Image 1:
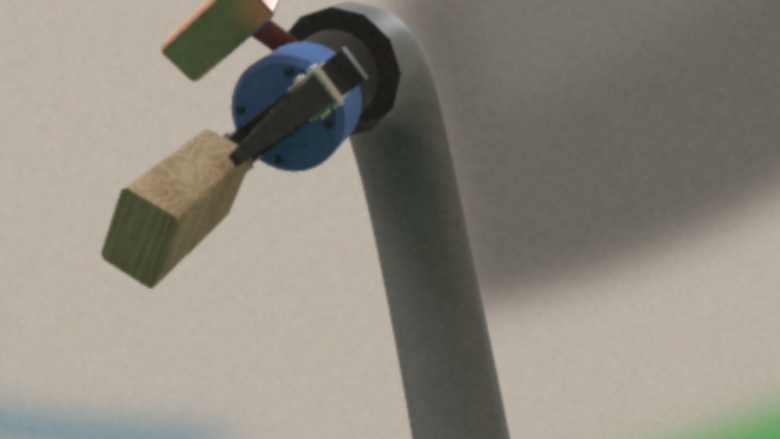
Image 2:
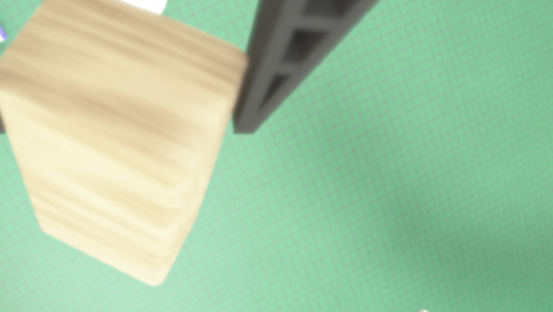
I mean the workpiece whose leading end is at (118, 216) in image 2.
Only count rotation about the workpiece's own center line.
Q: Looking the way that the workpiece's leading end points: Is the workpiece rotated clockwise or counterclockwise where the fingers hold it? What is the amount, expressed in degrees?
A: clockwise, 27 degrees

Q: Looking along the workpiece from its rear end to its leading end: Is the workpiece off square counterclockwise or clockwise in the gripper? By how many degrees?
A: clockwise, 27 degrees

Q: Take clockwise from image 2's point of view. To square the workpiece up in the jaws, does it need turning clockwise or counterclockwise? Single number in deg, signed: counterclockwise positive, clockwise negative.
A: 27
